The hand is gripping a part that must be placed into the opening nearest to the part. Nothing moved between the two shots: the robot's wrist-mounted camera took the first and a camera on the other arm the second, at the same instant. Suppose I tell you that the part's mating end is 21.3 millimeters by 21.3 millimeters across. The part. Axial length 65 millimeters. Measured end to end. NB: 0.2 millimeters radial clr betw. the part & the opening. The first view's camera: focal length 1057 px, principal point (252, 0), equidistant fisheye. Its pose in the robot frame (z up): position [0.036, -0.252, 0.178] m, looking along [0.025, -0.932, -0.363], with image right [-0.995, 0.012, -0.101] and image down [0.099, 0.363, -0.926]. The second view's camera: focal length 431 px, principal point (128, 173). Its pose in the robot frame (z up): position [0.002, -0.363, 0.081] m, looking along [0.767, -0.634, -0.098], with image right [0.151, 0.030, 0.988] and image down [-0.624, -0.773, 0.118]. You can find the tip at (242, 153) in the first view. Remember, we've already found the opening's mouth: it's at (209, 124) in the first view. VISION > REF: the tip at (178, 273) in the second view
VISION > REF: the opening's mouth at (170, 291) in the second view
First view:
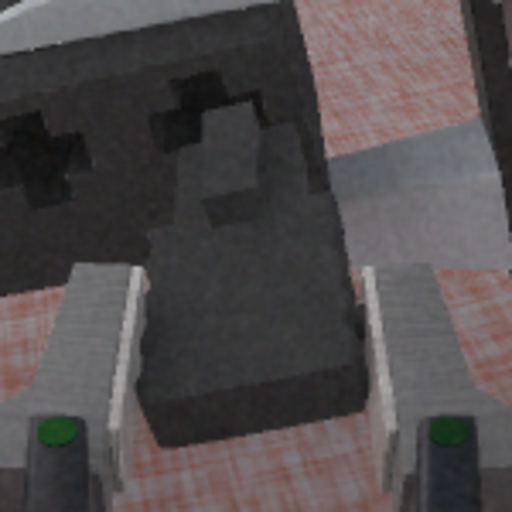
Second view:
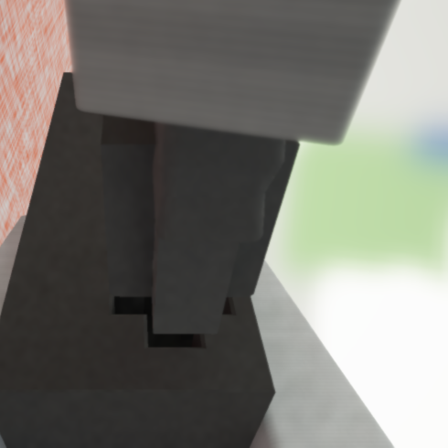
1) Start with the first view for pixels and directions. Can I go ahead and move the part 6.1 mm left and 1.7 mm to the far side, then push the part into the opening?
Yes. It's already straight, so go ahead.
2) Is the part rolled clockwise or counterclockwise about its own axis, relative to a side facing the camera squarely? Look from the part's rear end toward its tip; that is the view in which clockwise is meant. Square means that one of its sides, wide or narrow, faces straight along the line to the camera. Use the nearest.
counterclockwise
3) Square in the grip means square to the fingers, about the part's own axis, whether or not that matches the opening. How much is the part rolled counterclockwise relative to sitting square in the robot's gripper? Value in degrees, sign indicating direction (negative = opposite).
14
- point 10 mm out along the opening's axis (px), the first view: (208, 151)
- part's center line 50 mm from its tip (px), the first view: (250, 337)
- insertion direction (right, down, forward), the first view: [-0.02, -0.39, 0.92]
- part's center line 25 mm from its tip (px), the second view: (193, 144)
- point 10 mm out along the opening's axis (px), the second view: (173, 256)
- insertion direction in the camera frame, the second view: [0.00, 0.78, 0.63]
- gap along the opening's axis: 13.4 mm
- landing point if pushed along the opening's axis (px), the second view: (172, 321)
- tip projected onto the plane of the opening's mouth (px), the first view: (241, 117)
